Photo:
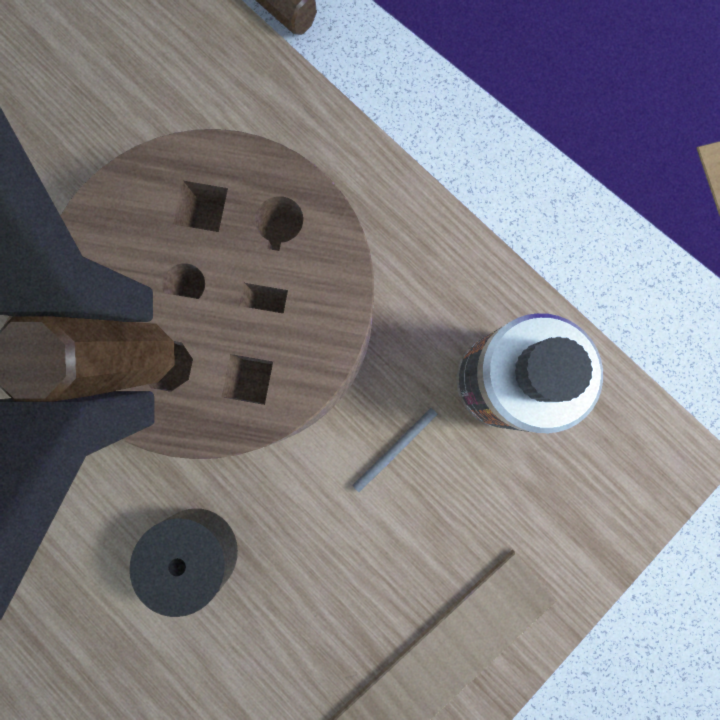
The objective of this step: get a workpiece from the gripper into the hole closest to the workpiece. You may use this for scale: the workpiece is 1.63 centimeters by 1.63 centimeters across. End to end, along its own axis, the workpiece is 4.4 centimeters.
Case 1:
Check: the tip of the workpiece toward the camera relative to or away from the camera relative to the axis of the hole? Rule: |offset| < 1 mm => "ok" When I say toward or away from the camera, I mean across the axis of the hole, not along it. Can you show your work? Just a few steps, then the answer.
Tip at (147, 352), hole at (166, 365)
Gap along the axis ≈ 35.2 mm
Pushed straight in, it lands at (193, 365)
Its miss has a component of 26.3 px toward the camera
Scale that way ≈ 2.78 px/mm
Offset = 26.3 / 2.78 = 9.5 mm
Answer: toward
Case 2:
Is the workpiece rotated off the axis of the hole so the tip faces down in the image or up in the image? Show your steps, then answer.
Tip at (147, 352)
30 mm back along its center line: (77, 357)
If it were straight, that would be at (81, 336)
The difference has a component of 21.7 px down in the image
At about 4.66 px/mm, that's 21.7 / 4.66 = 4.7 mm
Its tail end leans asin(4.7 / 30) = 9° that way, so its tip points up in the image
Answer: up
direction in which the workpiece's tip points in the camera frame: [0.02, -0.06, 1.00]
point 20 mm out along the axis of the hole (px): (138, 359)
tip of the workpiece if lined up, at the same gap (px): (112, 353)
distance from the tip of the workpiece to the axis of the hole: 9.8 mm
